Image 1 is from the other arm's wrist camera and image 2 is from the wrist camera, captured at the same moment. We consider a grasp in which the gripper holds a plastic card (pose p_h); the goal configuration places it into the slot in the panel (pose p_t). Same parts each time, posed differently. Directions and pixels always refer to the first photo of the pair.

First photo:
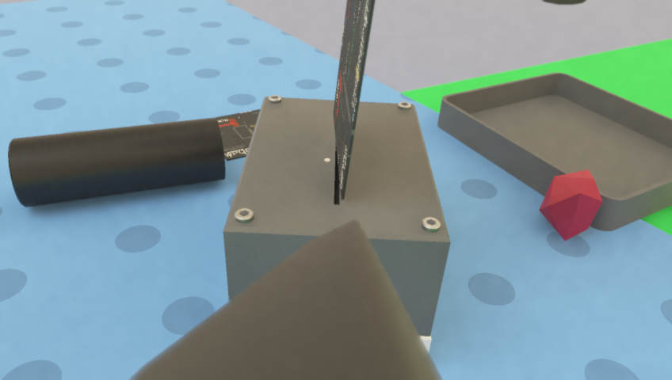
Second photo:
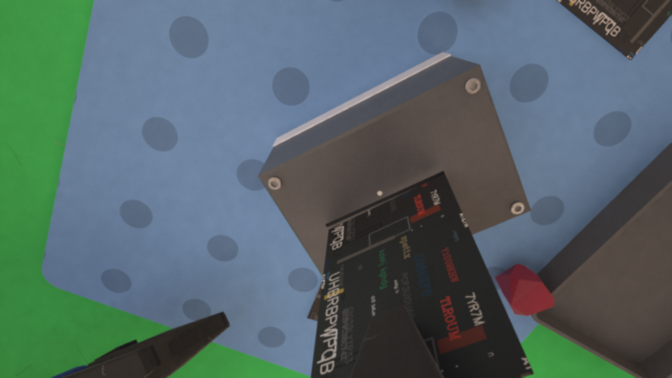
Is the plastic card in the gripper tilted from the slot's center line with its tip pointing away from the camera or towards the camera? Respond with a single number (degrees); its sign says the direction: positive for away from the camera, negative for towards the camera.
4
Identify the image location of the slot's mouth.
(337, 161)
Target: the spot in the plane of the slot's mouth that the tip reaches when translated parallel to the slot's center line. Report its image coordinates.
(337, 161)
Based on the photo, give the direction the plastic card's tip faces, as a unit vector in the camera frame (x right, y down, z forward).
[-0.11, 0.78, 0.61]
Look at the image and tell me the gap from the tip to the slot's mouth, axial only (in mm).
4

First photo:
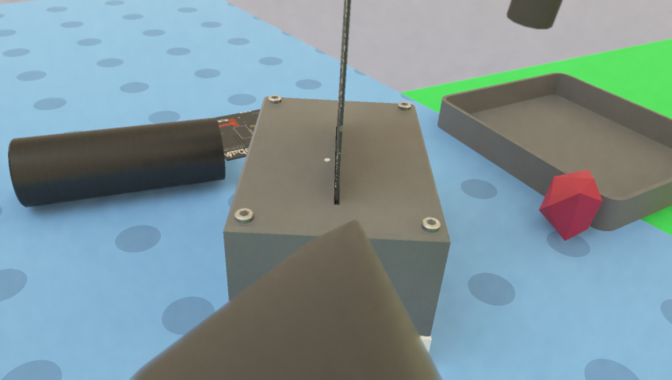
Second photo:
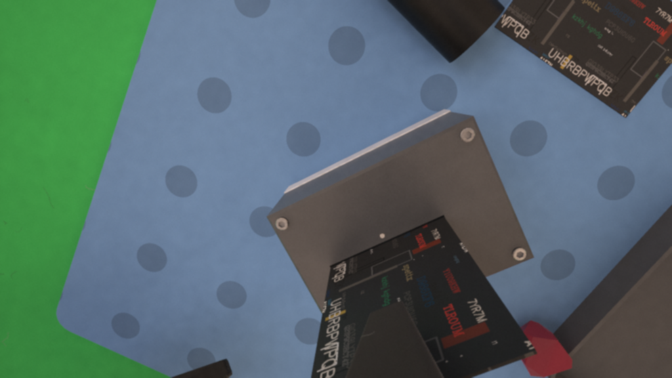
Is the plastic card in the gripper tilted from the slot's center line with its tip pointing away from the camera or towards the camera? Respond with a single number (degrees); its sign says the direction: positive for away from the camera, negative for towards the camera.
0
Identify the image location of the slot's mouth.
(337, 161)
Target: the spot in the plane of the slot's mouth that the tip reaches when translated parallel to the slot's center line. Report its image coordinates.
(337, 160)
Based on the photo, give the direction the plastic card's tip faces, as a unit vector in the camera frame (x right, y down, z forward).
[-0.05, 0.83, 0.55]
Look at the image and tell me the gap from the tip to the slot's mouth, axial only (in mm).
1

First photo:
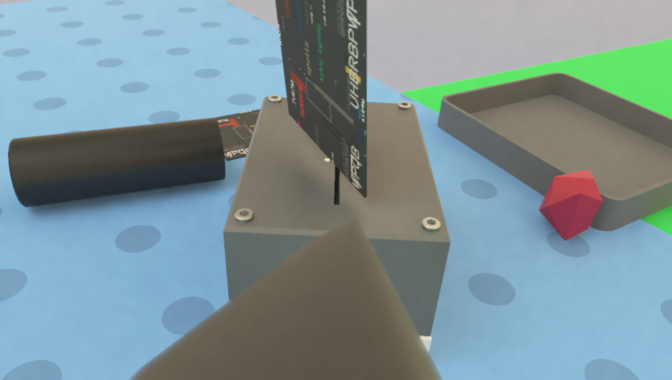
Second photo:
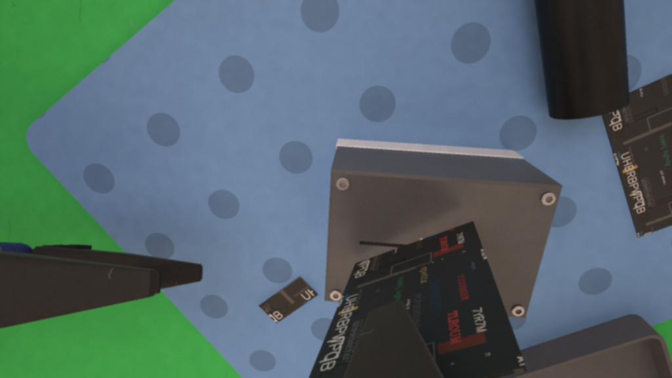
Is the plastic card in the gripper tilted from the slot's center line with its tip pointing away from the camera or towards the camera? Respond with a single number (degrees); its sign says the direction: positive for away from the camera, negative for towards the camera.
10
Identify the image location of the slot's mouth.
(337, 161)
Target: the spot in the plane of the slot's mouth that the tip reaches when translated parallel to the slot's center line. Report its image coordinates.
(323, 168)
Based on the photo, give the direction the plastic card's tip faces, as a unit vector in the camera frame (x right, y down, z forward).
[0.04, 0.73, 0.68]
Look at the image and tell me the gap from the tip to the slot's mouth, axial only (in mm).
7
